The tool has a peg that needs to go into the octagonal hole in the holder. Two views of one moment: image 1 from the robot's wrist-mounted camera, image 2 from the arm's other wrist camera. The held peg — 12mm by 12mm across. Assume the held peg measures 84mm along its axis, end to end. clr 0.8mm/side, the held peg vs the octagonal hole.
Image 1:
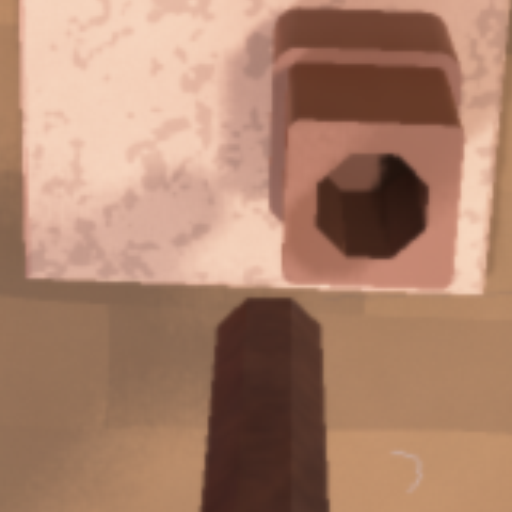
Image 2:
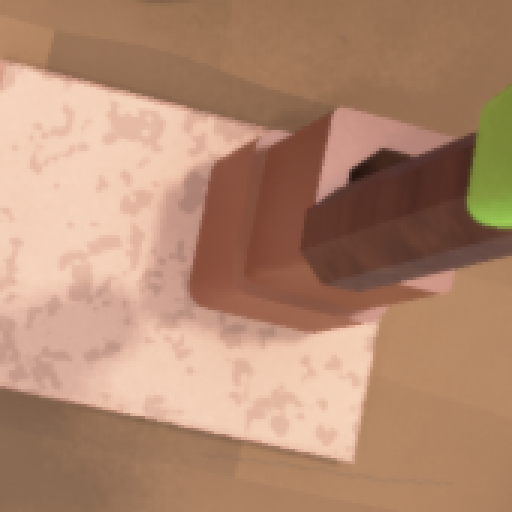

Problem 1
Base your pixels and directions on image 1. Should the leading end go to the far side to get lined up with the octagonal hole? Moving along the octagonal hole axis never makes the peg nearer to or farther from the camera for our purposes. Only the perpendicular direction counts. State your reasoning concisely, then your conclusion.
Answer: Image 1: leading end at (269, 345), octagonal hole at (372, 206)
Image 2: leading end at (348, 240), octagonal hole at (392, 201)
Let g be the gap along the axis, d the offset away from image 1's camera, and s the offset to the right in image 1
s ≈ -13.0 mm
In image 1 it looks 14.3 mm out along the axis: 0.35 g + 0.93 d + 0.08 s = 14.3
In image 2 it looks -6.5 mm out along the axis: 0.43 g - 0.41 d + 0.81 s = -6.5
Solving: g = 18.5 mm, d = 9.5 mm
Answer: no
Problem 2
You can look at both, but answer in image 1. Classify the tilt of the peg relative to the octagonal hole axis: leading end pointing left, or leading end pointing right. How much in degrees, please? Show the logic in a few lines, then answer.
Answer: Leading end at (269, 345)
30 mm back along its center line: (266, 471)
If it were straight, that would be at (266, 471)
The difference has a component of 0.0 px left
At about 10.0 px/mm, that's 0.0 / 10.0 = 0.0 mm
Its rear end leans asin(0.0 / 30) = 0° that way
Answer: 0°
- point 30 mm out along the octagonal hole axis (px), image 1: (384, 304)
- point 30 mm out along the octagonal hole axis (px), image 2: (498, 163)
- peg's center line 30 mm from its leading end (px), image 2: (459, 204)
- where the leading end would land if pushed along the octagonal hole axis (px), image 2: (295, 257)
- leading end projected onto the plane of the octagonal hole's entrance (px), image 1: (270, 282)
